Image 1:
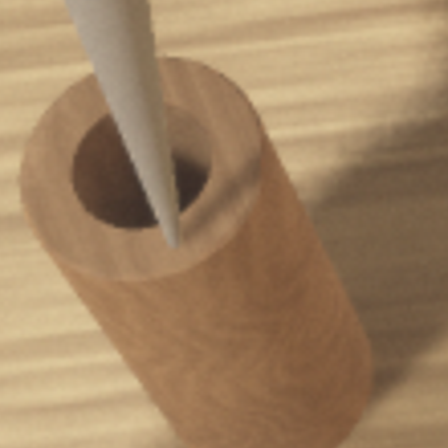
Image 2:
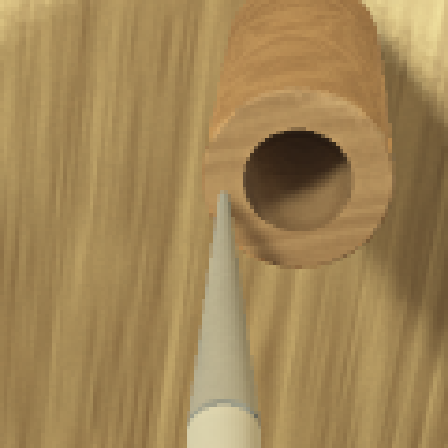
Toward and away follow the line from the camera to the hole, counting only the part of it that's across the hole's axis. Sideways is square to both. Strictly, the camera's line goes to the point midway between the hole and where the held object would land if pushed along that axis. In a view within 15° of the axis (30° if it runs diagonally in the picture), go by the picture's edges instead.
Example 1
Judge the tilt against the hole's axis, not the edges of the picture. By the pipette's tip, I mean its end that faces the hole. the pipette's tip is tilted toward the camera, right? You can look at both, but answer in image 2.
yes

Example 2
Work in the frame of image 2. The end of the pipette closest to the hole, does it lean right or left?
It leans left.

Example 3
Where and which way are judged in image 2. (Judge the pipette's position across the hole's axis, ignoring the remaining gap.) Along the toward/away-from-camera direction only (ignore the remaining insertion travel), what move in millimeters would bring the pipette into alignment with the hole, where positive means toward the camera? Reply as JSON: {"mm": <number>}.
{"mm": 3}

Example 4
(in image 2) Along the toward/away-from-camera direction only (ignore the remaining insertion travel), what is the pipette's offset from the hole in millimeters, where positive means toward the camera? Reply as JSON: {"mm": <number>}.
{"mm": -3}

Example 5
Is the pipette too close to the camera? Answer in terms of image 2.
No.

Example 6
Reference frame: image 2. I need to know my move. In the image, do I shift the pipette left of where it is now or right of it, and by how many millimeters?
Right of it, 8 mm
